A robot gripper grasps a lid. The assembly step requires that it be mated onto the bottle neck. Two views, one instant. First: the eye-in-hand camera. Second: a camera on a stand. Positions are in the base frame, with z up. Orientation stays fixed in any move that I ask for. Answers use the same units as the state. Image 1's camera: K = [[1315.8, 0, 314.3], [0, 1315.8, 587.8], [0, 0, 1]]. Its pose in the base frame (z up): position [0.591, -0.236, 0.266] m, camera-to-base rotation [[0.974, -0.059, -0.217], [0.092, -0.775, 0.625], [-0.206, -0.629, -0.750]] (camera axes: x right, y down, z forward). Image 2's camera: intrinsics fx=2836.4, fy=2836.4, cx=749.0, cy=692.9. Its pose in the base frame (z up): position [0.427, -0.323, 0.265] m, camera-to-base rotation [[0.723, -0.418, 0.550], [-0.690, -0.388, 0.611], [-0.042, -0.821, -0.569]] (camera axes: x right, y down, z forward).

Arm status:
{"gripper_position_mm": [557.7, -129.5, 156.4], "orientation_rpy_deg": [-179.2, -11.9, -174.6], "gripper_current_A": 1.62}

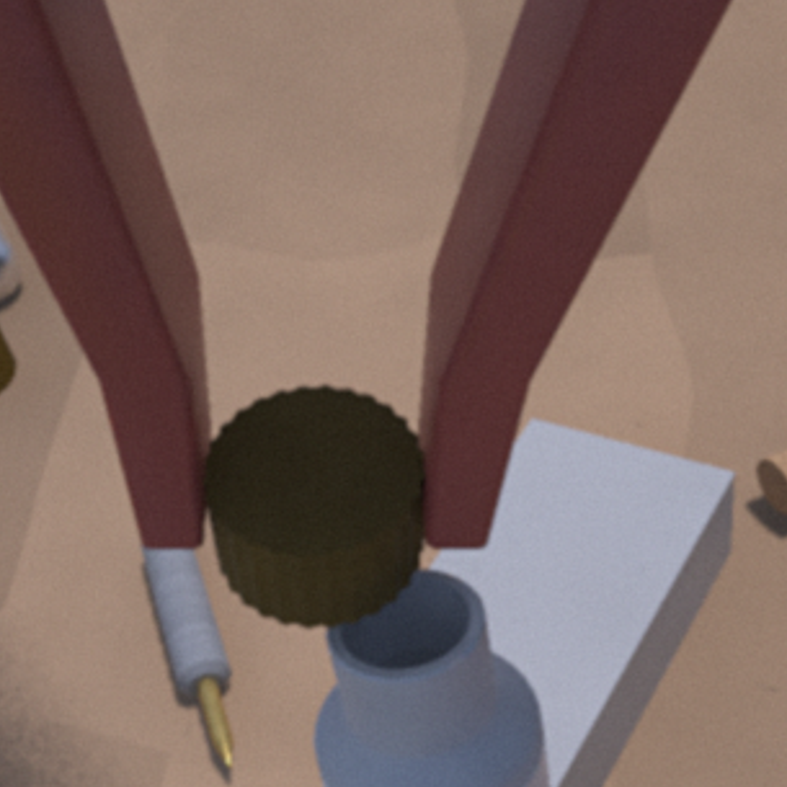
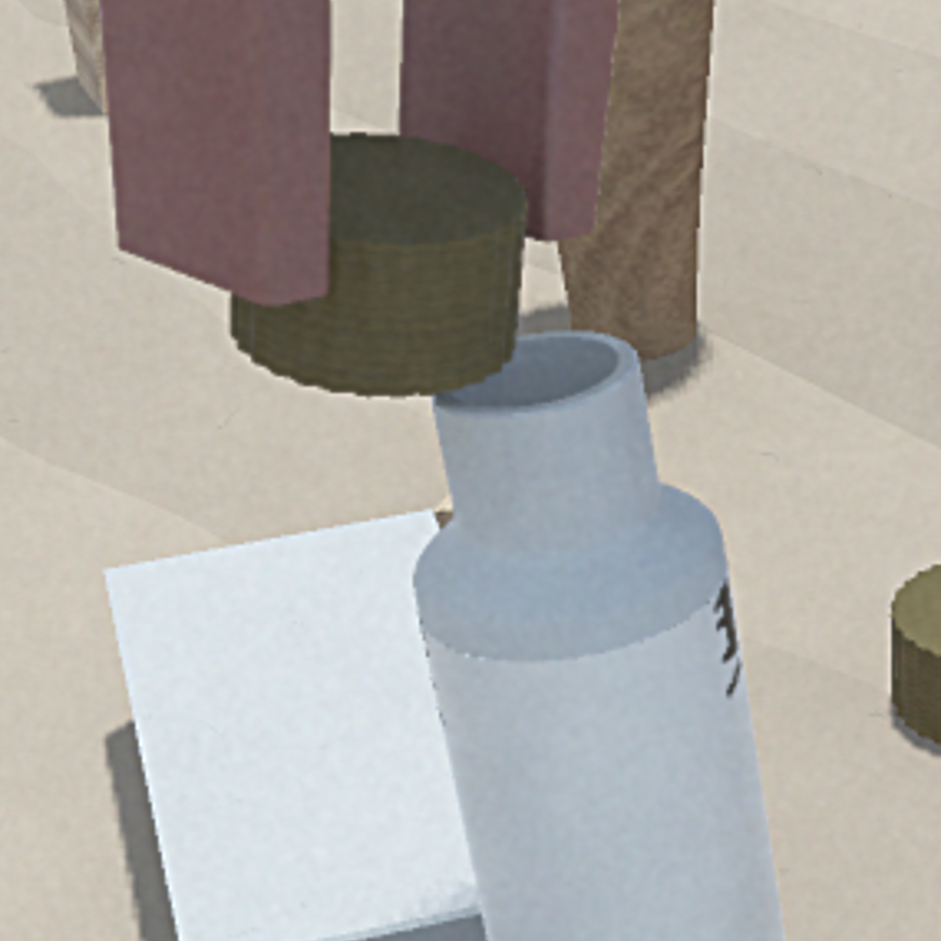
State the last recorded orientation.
[-179.2, -11.9, -174.6]
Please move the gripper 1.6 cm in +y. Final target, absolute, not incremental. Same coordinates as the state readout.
[557.7, -113.5, 156.4]
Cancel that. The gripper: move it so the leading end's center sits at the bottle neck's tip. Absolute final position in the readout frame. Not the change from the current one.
[568.0, -139.1, 151.9]
